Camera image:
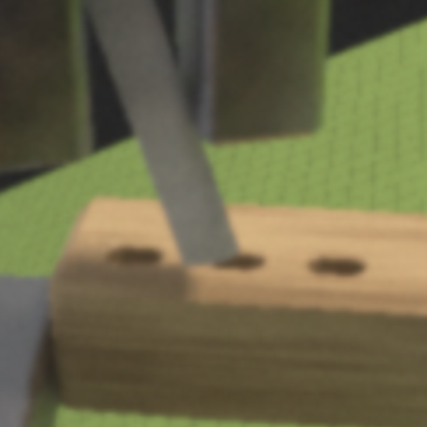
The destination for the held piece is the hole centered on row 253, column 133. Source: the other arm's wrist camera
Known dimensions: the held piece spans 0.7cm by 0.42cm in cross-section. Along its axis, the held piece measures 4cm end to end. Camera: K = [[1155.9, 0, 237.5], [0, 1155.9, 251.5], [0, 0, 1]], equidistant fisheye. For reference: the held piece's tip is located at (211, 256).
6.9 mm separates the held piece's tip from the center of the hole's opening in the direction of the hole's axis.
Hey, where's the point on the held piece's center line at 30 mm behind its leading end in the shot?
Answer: (123, 13)
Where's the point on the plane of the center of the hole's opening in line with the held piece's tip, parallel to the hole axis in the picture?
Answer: (211, 306)
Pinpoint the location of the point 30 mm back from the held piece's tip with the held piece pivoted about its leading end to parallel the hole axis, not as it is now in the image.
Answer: (211, 4)
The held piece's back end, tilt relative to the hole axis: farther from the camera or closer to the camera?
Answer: Farther
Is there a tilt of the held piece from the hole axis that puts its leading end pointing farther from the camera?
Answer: No
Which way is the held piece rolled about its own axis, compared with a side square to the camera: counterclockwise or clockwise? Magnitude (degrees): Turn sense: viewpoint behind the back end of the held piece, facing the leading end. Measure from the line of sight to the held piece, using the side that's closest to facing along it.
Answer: Clockwise, 25 degrees
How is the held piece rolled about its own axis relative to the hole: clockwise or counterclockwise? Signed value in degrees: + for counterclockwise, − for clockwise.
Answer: -9
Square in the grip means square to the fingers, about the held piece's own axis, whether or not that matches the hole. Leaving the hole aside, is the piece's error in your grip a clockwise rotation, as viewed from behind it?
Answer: Yes
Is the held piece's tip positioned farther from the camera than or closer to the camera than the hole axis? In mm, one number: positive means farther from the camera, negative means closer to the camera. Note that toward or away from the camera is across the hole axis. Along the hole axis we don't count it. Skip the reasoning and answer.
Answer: -13.0
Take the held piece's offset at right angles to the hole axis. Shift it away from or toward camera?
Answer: Away
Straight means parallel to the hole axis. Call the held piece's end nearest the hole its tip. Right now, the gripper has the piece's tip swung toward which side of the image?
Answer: Right
